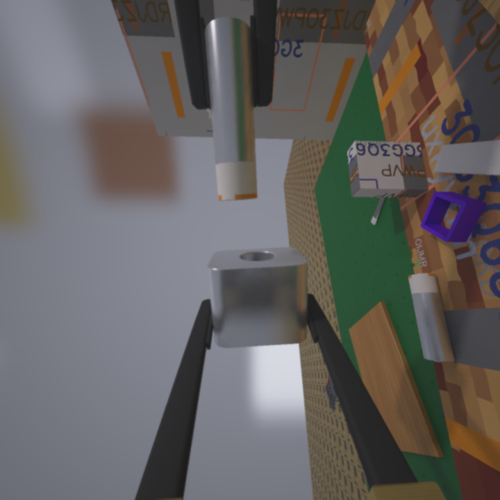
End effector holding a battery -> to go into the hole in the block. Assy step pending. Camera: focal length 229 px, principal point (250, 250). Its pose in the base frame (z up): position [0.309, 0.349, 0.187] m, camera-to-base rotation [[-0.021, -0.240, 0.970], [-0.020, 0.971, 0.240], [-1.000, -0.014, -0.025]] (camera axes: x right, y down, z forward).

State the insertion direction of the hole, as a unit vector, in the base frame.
[0.00, 1.00, -0.07]

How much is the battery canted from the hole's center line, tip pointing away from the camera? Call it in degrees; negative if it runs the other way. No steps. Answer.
+0.7

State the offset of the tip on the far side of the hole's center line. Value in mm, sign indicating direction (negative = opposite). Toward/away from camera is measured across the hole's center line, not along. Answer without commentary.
-7

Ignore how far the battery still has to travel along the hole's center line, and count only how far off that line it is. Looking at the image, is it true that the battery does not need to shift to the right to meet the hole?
No

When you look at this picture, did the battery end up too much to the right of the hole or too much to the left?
left

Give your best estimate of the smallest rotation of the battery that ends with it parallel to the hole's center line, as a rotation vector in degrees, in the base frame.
[0, 0, 1]

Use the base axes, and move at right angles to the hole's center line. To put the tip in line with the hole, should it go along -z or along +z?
-z

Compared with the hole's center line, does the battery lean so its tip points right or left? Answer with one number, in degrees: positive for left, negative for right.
0.0
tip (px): (238, 199)
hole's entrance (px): (257, 255)
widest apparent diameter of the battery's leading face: 39 px
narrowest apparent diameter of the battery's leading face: 1 px
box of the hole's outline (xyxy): [240, 251, 275, 260]
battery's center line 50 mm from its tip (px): (230, 76)
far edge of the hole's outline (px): (257, 251)
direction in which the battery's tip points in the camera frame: [0.05, 0.97, 0.25]
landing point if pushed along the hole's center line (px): (241, 260)
